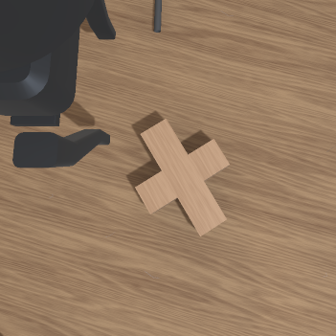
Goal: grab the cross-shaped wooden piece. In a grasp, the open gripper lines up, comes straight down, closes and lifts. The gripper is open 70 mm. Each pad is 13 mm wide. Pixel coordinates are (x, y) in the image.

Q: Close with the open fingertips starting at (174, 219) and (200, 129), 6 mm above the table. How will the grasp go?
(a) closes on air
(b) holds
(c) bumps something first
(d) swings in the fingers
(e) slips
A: b
